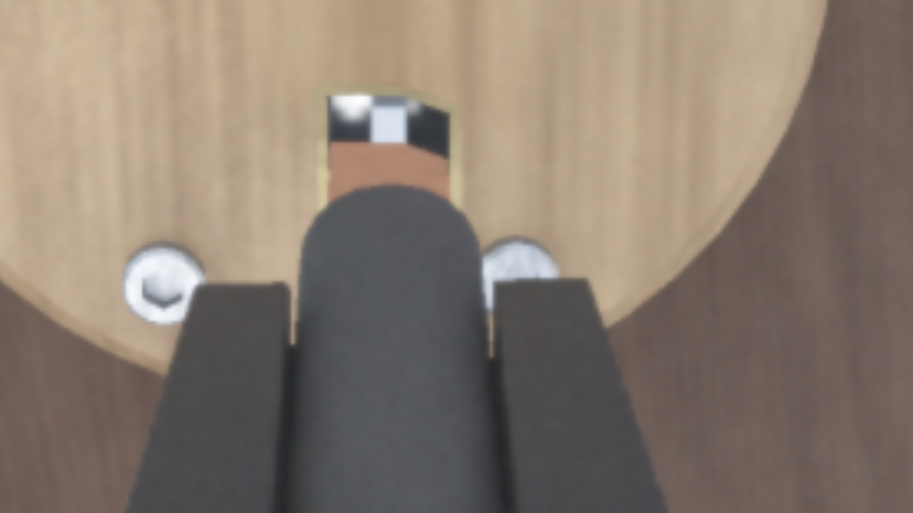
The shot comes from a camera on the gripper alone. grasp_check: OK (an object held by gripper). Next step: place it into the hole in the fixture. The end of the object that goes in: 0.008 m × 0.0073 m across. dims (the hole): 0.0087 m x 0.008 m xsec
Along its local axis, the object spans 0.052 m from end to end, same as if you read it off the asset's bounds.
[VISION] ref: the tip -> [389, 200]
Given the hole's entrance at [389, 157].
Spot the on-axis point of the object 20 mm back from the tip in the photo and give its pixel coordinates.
[391, 335]

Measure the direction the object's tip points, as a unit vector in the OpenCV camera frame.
[0.02, -0.36, 0.93]

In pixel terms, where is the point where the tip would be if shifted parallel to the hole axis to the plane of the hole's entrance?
[389, 157]

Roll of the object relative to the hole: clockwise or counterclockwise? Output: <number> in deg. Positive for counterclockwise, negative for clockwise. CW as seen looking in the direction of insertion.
0
